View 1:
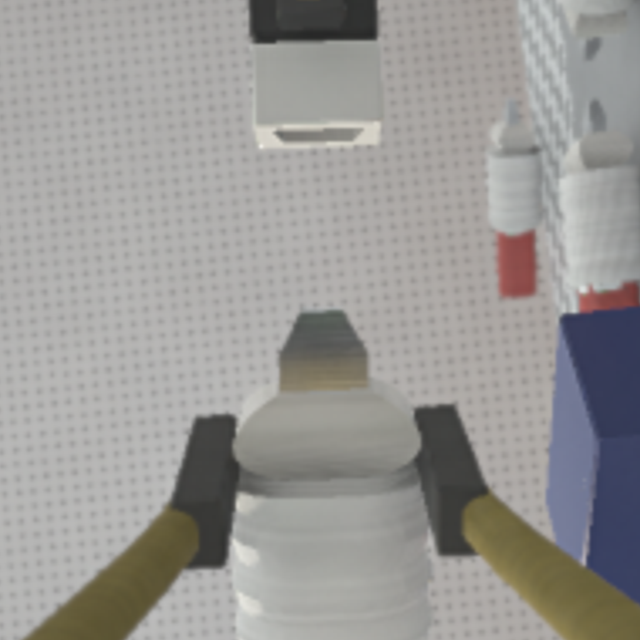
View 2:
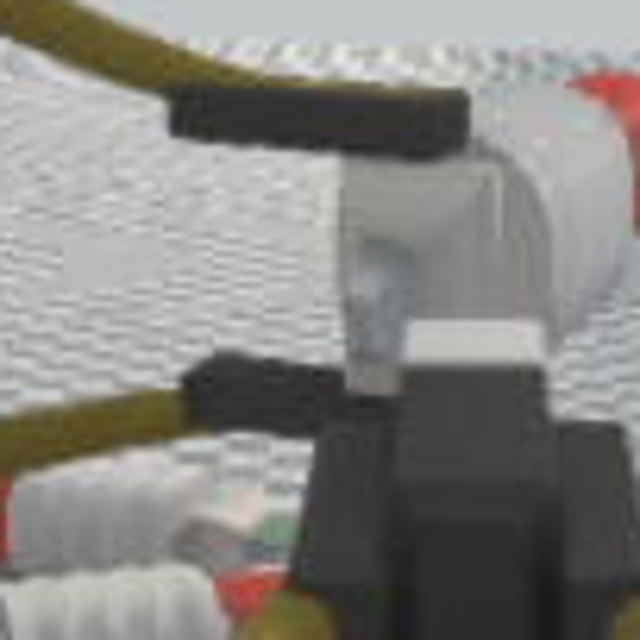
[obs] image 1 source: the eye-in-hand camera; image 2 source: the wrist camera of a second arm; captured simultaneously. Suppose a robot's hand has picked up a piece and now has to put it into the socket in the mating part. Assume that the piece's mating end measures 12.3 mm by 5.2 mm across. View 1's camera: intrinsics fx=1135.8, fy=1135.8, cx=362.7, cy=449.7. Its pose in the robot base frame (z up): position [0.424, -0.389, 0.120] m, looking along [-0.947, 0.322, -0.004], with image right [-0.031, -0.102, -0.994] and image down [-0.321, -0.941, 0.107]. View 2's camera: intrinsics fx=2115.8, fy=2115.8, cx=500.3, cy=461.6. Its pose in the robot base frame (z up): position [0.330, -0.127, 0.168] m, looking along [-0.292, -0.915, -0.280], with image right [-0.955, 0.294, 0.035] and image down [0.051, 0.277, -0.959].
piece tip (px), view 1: [321, 309]
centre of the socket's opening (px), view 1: [318, 135]
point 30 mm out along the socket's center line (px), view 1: [328, 337]
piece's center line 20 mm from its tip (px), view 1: [327, 448]
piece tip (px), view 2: [357, 325]
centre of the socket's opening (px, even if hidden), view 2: [473, 426]
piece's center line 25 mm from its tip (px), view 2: [448, 263]
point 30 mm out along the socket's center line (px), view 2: [473, 326]
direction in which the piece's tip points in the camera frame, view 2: [-0.32, 0.32, -0.89]
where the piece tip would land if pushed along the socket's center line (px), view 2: [340, 416]
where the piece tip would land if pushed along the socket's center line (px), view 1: [312, 110]
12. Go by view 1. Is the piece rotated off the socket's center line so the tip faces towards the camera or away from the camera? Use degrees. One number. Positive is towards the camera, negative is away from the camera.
20
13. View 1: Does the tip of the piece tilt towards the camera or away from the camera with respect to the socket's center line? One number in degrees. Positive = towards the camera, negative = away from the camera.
20
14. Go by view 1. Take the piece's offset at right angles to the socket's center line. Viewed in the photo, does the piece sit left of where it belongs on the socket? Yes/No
Yes
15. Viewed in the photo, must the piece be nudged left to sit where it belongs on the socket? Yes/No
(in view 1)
No
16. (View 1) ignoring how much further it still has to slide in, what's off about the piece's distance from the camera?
it's too close
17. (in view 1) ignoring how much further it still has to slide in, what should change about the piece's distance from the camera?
make it farther
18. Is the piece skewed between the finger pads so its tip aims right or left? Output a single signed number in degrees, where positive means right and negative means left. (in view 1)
0
